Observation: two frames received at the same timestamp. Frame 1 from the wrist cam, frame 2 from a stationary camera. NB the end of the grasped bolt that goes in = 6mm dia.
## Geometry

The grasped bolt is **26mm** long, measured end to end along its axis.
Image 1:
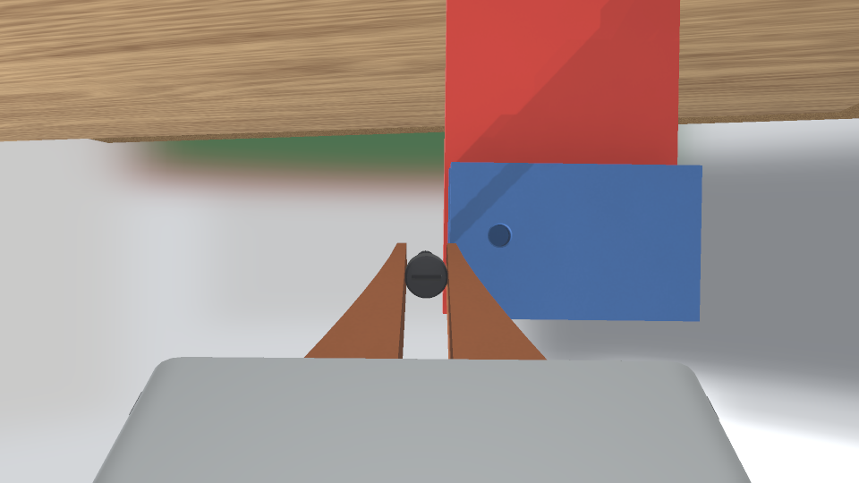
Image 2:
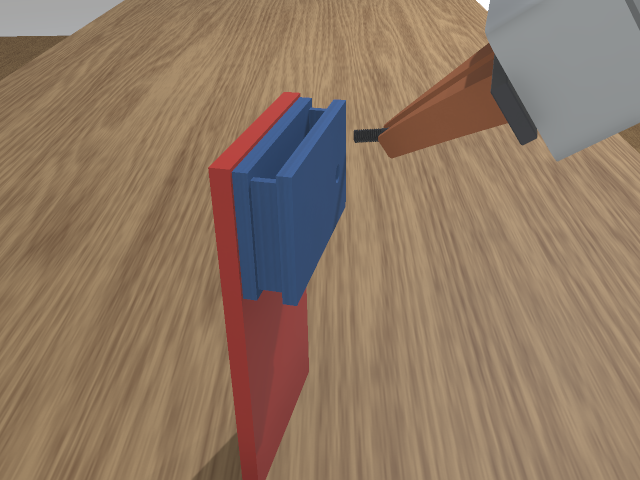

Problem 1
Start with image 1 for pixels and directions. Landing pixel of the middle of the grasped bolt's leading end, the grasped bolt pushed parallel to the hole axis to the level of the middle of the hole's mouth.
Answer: (425, 259)
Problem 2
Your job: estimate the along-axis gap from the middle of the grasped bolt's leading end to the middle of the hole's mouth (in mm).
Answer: 2.2
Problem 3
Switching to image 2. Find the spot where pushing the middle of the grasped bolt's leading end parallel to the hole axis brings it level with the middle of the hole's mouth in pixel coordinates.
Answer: (349, 135)
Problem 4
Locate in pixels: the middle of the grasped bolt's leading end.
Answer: (354, 136)
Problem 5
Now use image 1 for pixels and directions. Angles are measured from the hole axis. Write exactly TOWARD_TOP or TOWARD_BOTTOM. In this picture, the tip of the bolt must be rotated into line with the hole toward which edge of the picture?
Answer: TOWARD_BOTTOM
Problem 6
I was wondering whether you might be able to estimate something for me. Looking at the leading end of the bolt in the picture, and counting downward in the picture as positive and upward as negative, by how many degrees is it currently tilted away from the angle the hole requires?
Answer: -7.9°
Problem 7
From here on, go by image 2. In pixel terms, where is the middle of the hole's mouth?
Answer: (337, 173)
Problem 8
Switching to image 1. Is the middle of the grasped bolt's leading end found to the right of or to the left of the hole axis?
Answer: left
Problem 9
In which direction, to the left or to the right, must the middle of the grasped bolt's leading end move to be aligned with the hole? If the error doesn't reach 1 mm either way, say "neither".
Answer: right
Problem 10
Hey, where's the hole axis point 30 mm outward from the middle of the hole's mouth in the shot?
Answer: (515, 235)
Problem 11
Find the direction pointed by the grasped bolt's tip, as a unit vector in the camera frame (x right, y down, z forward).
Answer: [-0.02, -0.15, 0.99]
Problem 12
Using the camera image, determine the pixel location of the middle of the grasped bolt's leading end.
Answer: (425, 259)
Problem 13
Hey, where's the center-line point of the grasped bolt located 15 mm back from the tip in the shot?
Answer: (425, 269)
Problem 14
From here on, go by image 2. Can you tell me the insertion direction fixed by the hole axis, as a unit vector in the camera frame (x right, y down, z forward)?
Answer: [-0.97, -0.11, 0.22]
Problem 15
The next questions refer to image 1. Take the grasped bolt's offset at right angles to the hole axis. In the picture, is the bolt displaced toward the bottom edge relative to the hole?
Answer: Yes
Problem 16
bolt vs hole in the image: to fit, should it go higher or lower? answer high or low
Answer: high
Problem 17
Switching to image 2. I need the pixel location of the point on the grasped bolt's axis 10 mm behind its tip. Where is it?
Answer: (377, 135)
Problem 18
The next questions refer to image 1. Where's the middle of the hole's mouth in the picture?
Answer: (499, 235)
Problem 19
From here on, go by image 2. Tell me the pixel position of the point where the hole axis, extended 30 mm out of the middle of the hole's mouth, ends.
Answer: (410, 180)
